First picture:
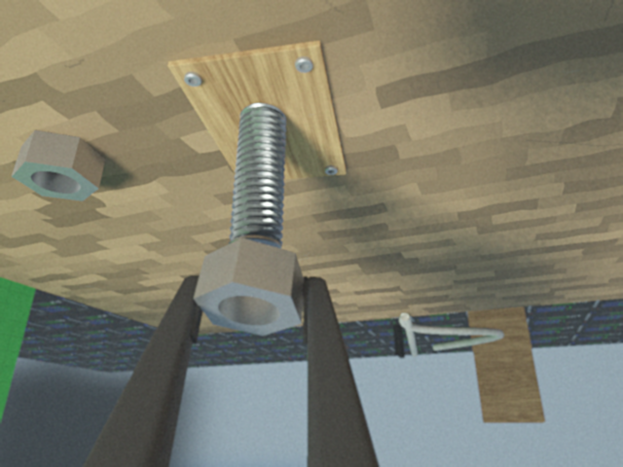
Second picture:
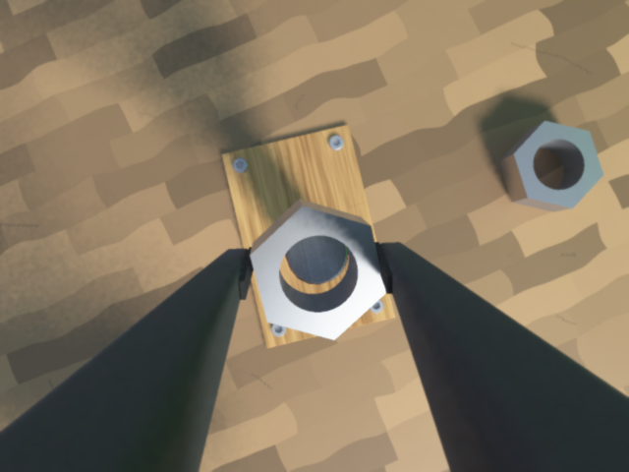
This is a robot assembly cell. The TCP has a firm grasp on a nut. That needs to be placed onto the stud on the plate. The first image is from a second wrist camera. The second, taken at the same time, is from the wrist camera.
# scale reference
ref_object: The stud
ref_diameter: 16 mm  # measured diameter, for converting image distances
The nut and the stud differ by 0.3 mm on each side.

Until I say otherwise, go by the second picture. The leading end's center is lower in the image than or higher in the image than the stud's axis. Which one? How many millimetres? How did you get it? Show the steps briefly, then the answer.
Leading end at [313, 259], stud at [316, 252]
Gap along the axis ≈ 6.6 mm
Pushed straight on, it lands at [313, 259]
Its miss has a component of 6.8 px toward the bottom of the picture
Scale that way ≈ 4.05 px/mm
Offset = 6.8 / 4.05 = 1.7 mm
Answer: 1.7 mm lower
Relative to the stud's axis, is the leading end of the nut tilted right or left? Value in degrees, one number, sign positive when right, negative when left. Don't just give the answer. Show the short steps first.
Leading end at [313, 259]
10 mm back along its center line: [317, 270]
If it were straight, that would be at [313, 259]
The difference has a component of 3.8 px right
At about 4.66 px/mm, that's 3.8 / 4.66 = 0.8 mm
Its tail end leans asin(0.8 / 10) = 5° that way, so its leading end points left
Answer: -5
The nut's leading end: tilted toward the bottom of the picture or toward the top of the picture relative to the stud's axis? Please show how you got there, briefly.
Leading end at [313, 259]
10 mm back along its center line: [317, 270]
If it were straight, that would be at [313, 259]
The difference has a component of 10.4 px toward the bottom of the picture
At about 4.67 px/mm, that's 10.4 / 4.67 = 2.2 mm
Its tail end leans asin(2.2 / 10) = 13° that way, so its leading end points toward the top of the picture
Answer: Up
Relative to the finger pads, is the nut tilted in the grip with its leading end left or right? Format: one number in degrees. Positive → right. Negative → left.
-4
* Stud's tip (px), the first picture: [255, 249]
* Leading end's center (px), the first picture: [256, 268]
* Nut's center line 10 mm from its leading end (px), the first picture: [251, 299]
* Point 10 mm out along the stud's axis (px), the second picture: [316, 252]
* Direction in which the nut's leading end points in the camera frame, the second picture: [-0.08, -0.18, 0.98]
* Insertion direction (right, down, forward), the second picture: [0.00, 0.04, 1.00]
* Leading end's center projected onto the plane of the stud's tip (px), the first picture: [257, 247]
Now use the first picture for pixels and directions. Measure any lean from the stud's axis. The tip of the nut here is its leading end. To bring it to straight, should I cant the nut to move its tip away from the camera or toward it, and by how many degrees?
Tip toward the camera, 13°
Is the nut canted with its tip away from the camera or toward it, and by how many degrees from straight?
Tip away from the camera, 13°
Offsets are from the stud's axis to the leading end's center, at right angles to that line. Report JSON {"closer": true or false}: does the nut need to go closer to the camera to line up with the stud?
{"closer": false}
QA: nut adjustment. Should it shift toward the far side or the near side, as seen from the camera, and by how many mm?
Far side, 1.7 mm
